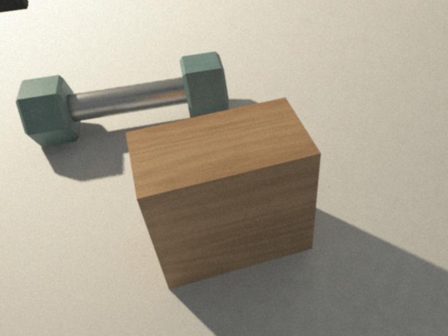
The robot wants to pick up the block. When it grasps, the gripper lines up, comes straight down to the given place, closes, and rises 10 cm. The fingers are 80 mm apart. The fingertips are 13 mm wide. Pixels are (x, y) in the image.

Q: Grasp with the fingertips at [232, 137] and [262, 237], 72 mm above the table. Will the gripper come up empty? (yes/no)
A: yes
